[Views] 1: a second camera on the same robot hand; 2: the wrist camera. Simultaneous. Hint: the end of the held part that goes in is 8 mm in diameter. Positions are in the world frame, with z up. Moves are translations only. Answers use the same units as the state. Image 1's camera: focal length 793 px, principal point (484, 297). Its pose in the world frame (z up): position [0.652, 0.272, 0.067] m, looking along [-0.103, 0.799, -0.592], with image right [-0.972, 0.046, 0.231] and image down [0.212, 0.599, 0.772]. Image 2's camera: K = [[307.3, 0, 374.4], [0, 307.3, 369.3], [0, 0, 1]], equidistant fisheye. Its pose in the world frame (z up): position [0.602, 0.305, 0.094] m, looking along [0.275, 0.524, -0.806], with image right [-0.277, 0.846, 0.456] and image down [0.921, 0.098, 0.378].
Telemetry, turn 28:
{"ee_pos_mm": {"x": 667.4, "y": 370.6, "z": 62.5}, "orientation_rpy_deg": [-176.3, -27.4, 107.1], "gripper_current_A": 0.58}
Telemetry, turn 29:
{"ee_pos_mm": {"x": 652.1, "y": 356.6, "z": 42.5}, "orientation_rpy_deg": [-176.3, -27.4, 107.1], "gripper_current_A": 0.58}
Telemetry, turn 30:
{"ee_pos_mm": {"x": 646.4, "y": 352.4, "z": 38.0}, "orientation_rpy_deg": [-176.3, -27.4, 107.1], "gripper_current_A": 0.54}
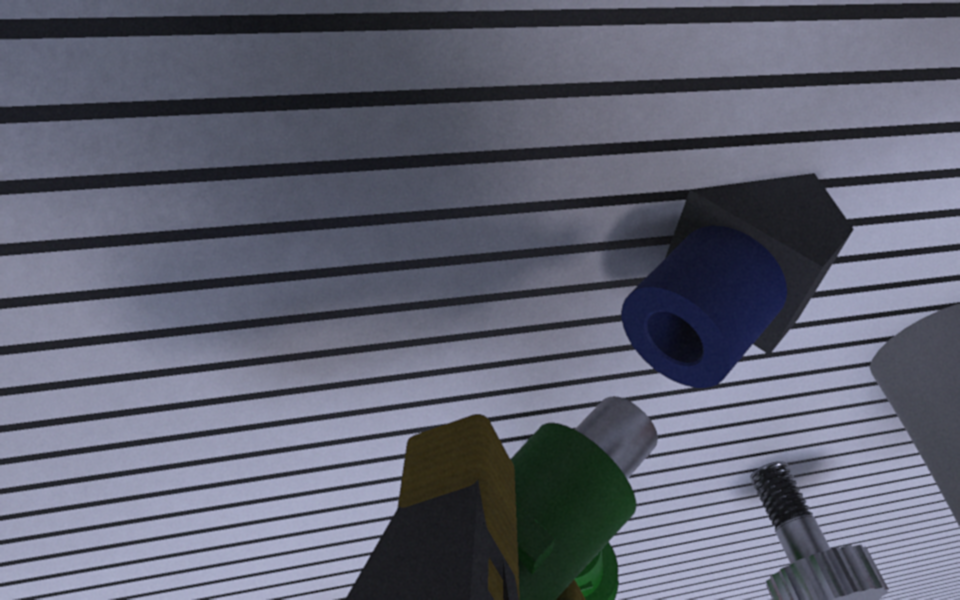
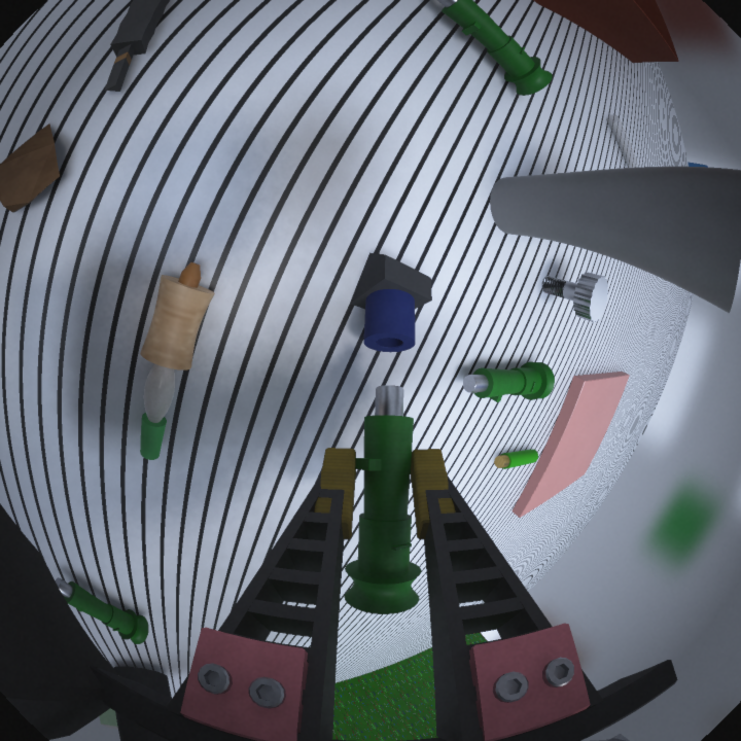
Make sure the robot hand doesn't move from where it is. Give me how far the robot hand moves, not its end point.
{"x": 0.0, "y": 0.0, "z": 0.0}
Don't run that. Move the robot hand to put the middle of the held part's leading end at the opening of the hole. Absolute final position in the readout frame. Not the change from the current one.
{"x": 636.2, "y": 355.6, "z": 26.6}
